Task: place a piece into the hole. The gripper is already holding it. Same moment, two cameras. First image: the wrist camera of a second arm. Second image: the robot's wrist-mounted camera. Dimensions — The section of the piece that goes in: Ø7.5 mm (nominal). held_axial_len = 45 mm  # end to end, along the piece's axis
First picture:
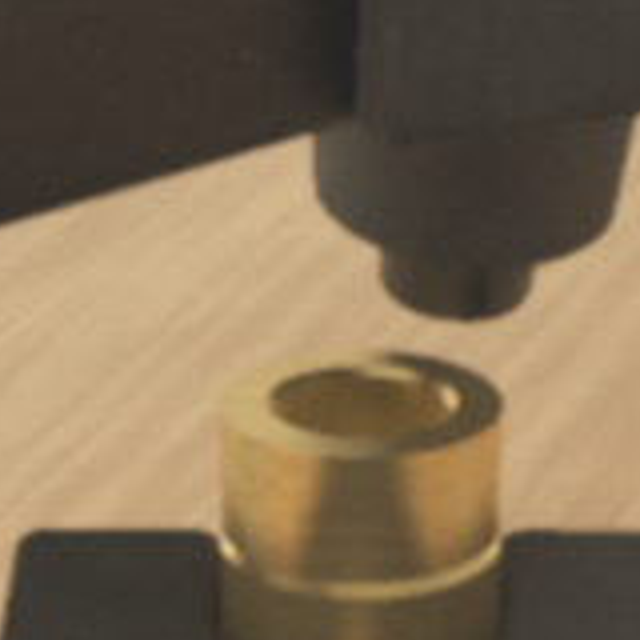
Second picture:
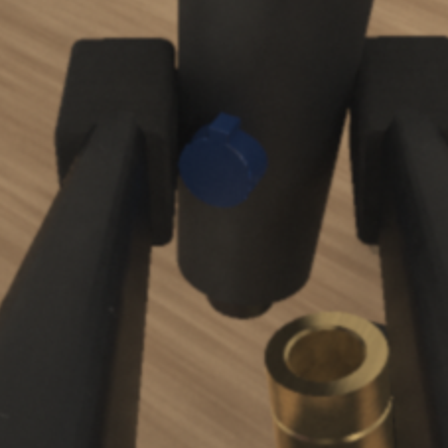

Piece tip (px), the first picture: (454, 283)
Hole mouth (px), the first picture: (361, 401)
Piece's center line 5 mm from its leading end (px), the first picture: (464, 191)
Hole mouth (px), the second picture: (325, 352)
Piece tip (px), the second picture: (240, 297)
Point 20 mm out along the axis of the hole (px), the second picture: (309, 197)
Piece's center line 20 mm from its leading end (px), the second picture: (257, 145)
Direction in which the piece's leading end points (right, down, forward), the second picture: [-0.09, 0.82, 0.57]
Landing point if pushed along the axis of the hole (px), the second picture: (241, 308)
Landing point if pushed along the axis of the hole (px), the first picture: (453, 313)
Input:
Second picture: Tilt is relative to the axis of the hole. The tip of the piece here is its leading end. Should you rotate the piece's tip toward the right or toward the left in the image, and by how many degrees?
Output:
Toward the right, 11°
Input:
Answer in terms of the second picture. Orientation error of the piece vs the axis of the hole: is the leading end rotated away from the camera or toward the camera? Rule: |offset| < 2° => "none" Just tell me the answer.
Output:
none
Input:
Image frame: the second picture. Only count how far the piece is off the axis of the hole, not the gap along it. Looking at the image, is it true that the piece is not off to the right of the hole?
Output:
Yes
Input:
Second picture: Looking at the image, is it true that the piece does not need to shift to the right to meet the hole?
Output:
No
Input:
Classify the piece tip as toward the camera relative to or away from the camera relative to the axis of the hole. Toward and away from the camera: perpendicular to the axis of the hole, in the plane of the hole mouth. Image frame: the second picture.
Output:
Away
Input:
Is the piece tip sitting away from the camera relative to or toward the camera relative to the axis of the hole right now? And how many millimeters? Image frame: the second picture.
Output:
8.7 mm away
